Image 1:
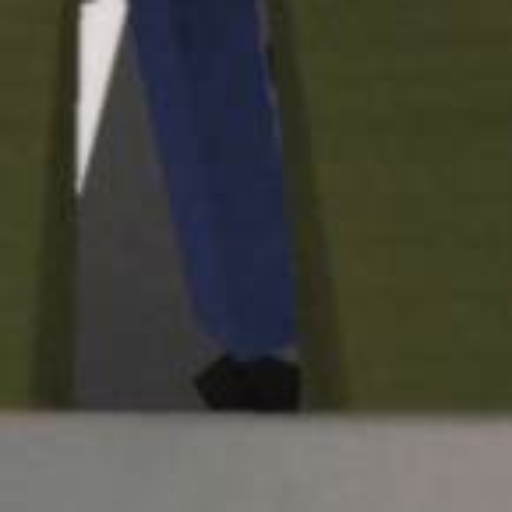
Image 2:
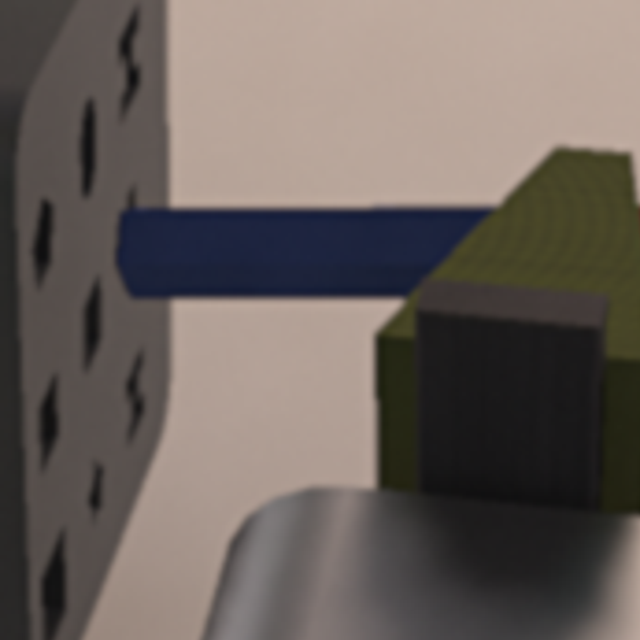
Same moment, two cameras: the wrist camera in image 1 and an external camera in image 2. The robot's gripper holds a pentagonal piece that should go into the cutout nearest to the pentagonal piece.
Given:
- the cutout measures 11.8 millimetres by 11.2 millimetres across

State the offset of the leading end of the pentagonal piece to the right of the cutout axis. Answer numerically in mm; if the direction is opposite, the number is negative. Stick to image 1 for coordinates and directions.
0.5

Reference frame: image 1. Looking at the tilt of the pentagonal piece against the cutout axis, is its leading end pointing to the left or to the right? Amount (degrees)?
Right, 7 degrees

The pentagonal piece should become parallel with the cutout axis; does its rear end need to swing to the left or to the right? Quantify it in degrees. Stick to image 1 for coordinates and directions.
Right, 7 degrees

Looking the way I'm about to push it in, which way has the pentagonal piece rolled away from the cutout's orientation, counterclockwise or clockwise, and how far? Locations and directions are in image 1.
Counterclockwise, 9°.

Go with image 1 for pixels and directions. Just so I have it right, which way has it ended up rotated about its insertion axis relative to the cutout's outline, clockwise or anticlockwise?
Anticlockwise

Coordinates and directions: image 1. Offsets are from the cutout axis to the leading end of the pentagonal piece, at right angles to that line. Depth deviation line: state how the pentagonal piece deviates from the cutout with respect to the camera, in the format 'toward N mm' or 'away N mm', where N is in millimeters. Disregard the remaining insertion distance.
away 0.7 mm

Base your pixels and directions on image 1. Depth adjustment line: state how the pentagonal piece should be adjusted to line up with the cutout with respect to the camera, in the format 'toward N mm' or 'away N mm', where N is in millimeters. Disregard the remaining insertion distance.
toward 0.7 mm

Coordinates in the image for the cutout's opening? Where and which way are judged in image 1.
[250, 388]

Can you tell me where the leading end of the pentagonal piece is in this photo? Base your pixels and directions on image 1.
[255, 319]

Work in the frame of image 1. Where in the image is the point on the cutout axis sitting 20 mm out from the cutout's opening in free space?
[250, 255]

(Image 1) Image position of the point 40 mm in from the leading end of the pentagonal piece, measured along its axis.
[200, 15]

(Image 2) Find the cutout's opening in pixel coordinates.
[43, 241]

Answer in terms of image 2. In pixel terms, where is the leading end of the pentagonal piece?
[125, 248]

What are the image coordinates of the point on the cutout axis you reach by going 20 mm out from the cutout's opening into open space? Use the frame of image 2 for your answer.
[205, 256]

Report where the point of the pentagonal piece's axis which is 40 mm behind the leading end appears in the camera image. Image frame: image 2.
[451, 247]

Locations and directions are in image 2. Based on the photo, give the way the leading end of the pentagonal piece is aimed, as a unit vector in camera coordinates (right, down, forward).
[-0.96, 0.00, 0.28]

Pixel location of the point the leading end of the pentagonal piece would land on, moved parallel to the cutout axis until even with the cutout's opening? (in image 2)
[45, 241]

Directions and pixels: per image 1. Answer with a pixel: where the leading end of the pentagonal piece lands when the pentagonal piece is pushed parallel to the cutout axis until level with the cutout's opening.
[255, 383]
